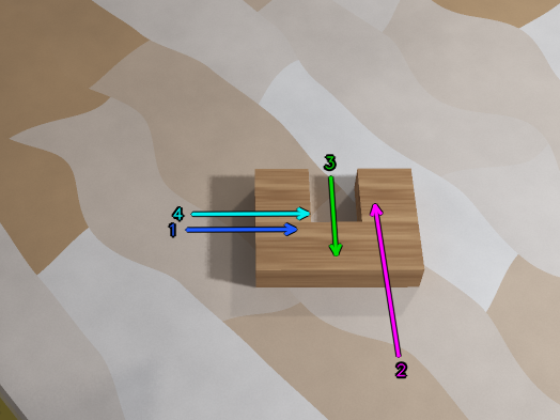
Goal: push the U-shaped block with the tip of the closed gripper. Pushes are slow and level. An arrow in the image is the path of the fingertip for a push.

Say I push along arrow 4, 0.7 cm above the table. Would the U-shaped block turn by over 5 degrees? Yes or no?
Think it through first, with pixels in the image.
The push goes from (192, 214) to (307, 213).
In the image, it goes mostly right.
The center of mass is at (335, 231).
The push's line passes above the center of mass.
Pushing right, above the center of mass, turns it clockwise.
Answer: Yes
